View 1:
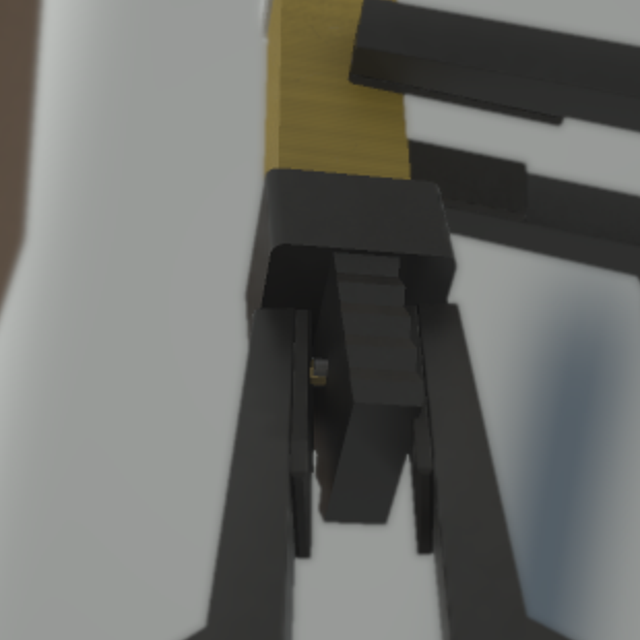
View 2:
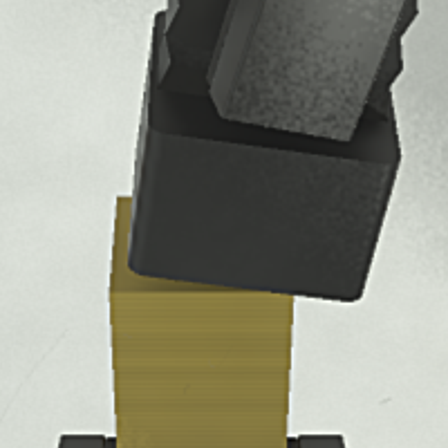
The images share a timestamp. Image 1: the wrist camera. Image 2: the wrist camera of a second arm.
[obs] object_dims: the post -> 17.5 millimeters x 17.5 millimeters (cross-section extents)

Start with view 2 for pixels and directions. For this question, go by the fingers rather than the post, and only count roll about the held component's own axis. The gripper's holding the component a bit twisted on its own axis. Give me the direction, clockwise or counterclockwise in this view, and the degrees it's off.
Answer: Clockwise, 12°

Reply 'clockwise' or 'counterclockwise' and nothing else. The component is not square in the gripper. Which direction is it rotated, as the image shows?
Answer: clockwise

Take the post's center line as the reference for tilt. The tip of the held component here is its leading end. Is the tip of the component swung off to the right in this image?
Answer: No.

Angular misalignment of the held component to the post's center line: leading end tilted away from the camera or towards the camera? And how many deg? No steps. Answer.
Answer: away, 3°

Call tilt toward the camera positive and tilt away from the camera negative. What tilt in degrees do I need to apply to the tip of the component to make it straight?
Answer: +3°

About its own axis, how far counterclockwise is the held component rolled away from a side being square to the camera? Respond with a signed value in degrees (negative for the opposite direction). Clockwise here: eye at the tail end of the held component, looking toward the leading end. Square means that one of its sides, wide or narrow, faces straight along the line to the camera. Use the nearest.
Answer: +7

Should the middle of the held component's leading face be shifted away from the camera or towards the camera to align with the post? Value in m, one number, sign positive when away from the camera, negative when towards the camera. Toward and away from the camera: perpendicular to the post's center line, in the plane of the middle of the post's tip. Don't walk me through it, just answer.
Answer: -0.0001
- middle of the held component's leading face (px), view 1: (339, 243)
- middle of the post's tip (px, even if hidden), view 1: (334, 252)
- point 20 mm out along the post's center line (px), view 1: (336, 371)
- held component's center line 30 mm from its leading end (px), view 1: (363, 409)
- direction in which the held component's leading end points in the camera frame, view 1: [-0.09, -0.66, 0.74]
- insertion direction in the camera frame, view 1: [-0.02, -0.76, 0.65]
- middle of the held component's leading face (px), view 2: (244, 222)
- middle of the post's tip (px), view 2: (201, 242)
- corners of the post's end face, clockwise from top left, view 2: (116, 196), (286, 196), (294, 292), (108, 292)
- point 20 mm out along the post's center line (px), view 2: (201, 51)
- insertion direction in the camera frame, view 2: [0.00, 0.74, 0.67]
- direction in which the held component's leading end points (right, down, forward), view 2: [-0.15, 0.70, 0.69]
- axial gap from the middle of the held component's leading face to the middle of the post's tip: 0.0022 m
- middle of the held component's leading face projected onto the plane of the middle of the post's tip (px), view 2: (243, 242)
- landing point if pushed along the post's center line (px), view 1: (339, 230)

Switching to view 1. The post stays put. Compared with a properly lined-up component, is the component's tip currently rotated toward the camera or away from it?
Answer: The tip is rotated 8° away from the camera.

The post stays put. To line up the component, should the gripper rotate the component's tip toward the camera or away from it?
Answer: Rotate the tip 8° toward the camera.

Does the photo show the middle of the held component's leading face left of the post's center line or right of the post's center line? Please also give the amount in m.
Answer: right, 0.0007 m
